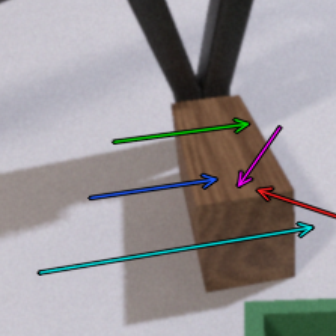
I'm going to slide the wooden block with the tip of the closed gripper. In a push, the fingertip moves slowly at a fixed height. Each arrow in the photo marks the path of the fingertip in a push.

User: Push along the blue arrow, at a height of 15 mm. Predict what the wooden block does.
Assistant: It slides along with almost no turn.
